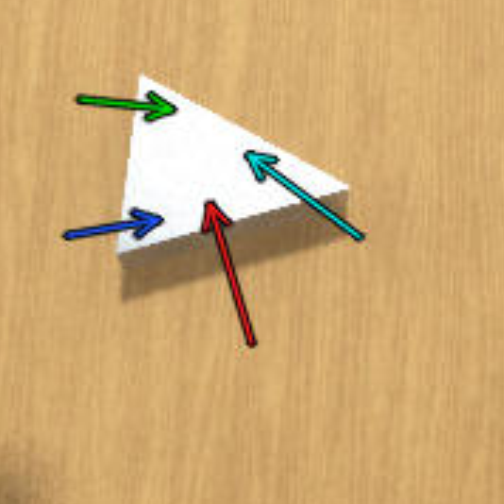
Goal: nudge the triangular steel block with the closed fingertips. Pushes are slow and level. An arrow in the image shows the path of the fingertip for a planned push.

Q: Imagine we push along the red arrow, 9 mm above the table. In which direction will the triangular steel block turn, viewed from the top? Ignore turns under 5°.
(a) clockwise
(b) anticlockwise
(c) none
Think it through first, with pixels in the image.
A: The push goes from [251, 343] to [210, 204].
In the image, it goes mostly up.
The center of mass is at [204, 181].
The push's line passes through the center of mass.
Pushing up, through the center of mass, slides it with almost no turn.
Answer: c
